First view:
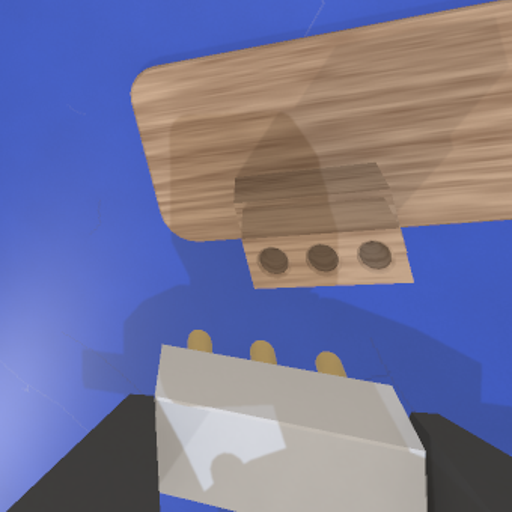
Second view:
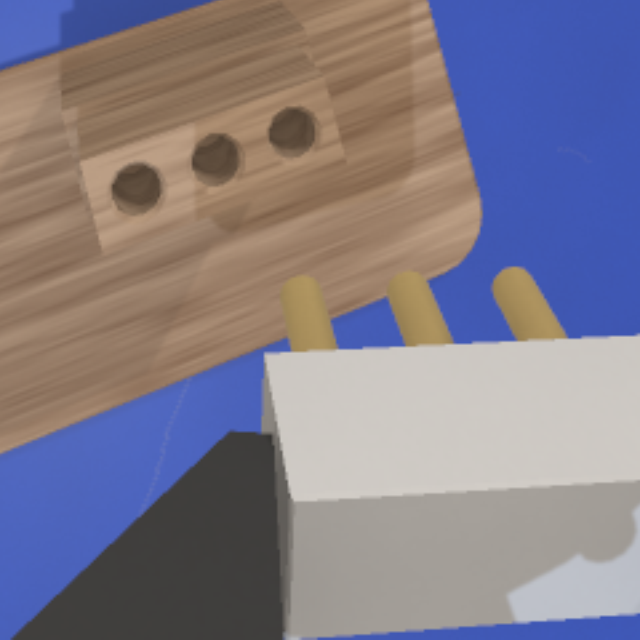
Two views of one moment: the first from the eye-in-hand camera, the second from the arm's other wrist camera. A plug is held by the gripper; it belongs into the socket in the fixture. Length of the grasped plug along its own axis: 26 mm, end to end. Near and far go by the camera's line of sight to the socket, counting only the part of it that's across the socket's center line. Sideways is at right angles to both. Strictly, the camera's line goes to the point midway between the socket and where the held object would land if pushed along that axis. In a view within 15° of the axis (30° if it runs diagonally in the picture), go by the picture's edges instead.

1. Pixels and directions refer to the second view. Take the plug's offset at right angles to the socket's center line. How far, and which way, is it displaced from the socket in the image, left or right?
13.5 mm right
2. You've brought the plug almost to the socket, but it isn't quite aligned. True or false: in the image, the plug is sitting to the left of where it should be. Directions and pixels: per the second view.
False
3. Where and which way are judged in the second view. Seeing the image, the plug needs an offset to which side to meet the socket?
The left
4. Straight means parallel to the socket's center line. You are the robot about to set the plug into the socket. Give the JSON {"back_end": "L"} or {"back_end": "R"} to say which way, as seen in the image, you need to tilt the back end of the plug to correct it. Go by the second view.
{"back_end": "R"}
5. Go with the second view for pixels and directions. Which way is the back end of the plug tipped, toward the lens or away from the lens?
Away from the lens
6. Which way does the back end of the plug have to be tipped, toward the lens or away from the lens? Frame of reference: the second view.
Toward the lens
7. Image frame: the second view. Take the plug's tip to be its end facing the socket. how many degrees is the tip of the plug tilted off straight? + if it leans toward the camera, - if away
+8°
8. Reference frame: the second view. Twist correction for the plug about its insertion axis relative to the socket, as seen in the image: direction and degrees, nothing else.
counterclockwise 15°
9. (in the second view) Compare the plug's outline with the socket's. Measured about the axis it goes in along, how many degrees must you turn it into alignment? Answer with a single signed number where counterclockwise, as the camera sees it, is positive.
+15 degrees
